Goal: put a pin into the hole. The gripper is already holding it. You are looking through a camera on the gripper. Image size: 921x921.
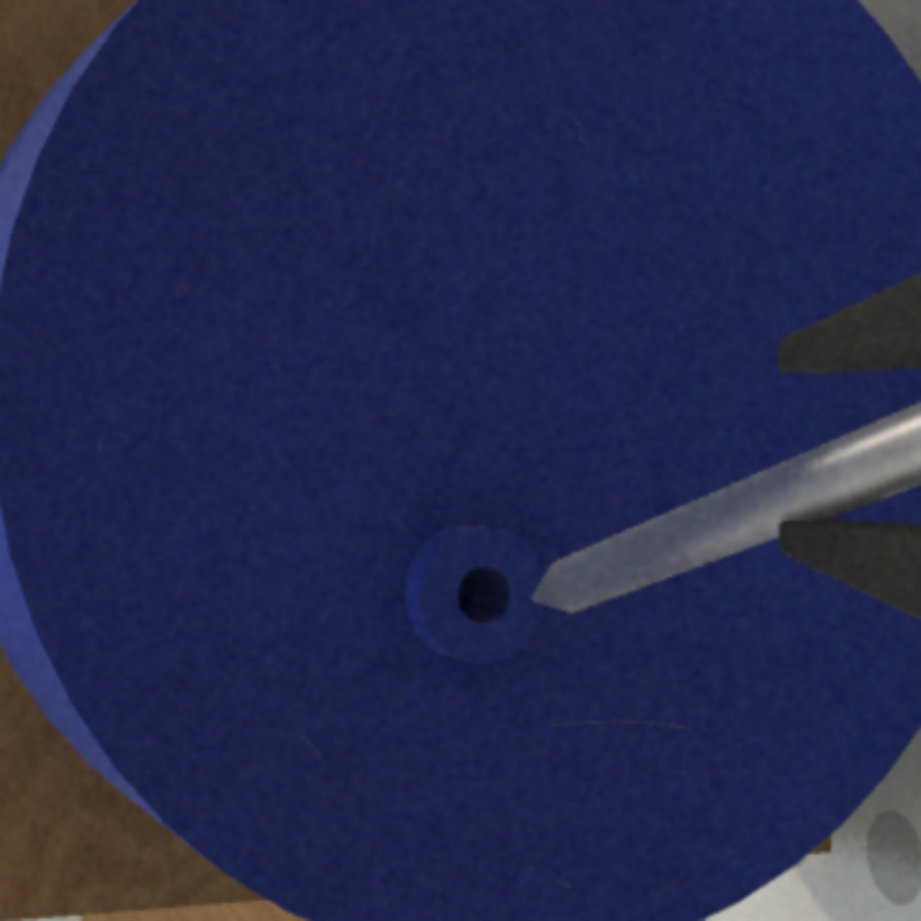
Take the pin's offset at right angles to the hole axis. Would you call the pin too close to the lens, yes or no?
No
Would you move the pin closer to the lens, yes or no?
Yes
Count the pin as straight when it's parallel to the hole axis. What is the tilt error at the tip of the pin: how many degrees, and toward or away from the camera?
4° away from the camera
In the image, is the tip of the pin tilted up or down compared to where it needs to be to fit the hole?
down
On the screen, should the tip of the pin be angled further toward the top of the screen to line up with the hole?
Yes
